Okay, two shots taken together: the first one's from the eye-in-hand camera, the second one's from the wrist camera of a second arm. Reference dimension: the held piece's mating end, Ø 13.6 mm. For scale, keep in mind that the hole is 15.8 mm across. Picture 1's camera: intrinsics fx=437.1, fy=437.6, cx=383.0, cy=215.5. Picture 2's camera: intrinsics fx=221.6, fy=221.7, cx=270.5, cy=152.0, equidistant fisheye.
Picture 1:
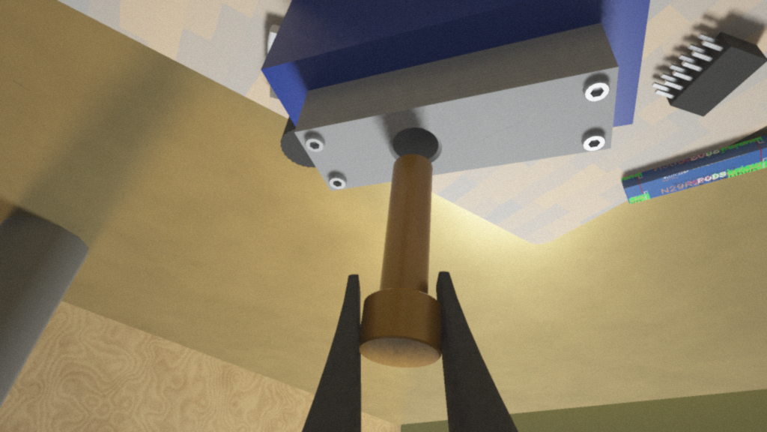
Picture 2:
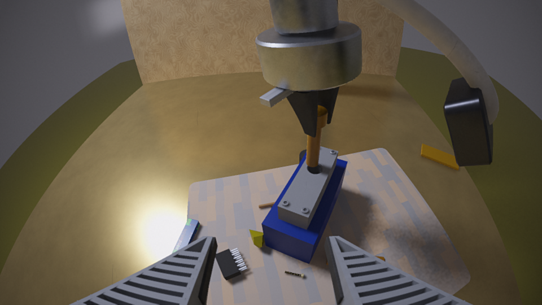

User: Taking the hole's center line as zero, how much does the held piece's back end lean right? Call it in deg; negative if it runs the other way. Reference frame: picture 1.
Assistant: 0
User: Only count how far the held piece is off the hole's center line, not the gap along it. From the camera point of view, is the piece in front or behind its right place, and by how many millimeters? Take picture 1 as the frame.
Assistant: Behind, 4.7 mm
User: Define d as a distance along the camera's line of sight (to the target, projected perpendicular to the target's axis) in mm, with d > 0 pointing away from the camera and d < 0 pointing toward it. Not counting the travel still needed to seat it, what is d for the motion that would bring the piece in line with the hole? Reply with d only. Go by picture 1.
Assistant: -4.7
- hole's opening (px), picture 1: (415, 147)
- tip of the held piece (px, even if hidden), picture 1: (413, 164)
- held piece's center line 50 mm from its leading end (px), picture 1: (403, 294)
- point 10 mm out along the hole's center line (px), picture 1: (413, 169)
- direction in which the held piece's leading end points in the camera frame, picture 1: [0.09, -0.79, 0.60]
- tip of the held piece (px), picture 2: (312, 163)
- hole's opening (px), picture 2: (315, 168)
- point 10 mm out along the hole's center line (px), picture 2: (315, 161)
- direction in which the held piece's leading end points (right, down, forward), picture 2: [0.06, 0.76, 0.65]
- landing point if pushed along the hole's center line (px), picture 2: (311, 166)
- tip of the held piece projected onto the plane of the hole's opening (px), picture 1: (413, 157)
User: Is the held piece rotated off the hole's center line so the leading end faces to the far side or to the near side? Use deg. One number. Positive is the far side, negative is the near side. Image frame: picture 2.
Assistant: 0
